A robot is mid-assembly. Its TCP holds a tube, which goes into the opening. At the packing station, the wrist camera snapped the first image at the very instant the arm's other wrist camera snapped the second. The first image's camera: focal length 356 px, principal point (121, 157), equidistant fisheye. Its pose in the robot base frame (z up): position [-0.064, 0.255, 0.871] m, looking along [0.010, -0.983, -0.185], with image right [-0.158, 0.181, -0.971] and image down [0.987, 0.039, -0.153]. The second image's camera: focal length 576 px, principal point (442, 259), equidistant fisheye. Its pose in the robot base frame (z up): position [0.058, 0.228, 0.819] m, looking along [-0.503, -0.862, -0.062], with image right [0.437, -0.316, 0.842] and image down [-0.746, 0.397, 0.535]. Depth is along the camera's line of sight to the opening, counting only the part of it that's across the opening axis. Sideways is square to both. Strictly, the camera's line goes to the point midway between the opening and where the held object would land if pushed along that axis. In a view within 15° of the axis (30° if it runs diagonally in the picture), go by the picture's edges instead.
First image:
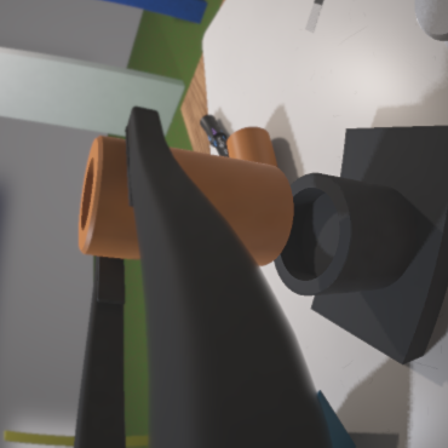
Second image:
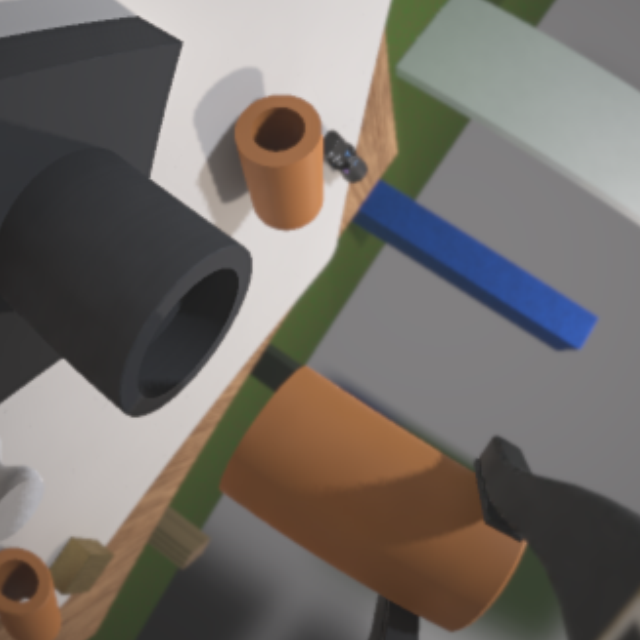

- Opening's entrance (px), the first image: (306, 234)
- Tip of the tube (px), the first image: (261, 215)
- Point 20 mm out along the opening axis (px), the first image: (267, 231)
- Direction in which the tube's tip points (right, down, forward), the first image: [0.97, 0.15, 0.19]
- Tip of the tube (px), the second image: (265, 429)
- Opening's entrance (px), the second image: (190, 334)
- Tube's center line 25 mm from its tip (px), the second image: (356, 490)
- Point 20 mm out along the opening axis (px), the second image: (256, 383)
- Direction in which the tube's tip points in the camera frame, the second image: [-0.84, -0.54, 0.06]
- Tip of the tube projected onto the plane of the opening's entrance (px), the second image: (174, 361)
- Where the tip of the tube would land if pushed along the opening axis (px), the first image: (316, 220)
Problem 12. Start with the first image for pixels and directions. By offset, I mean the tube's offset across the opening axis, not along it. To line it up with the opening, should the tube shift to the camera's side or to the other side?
the other side
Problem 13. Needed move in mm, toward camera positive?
-5.5 mm
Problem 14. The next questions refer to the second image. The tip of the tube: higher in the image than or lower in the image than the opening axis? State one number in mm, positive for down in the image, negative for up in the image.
7.5
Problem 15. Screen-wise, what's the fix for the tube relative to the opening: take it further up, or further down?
Take it further up on the screen.
